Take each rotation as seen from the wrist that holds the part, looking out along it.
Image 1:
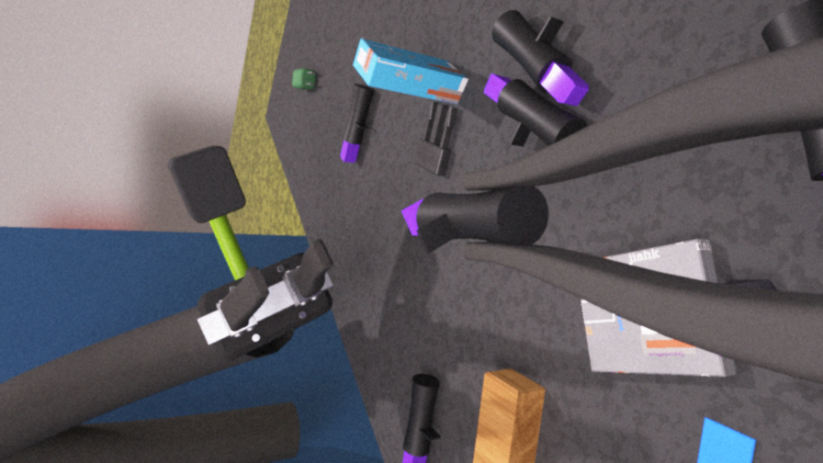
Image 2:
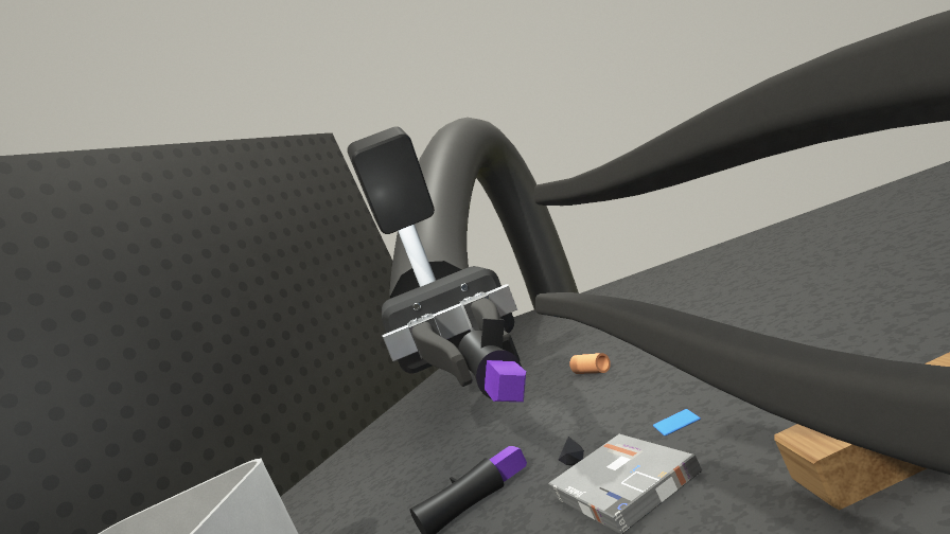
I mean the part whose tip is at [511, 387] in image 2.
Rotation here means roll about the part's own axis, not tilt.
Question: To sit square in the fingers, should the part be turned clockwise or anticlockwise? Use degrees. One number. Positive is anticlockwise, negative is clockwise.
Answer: -26
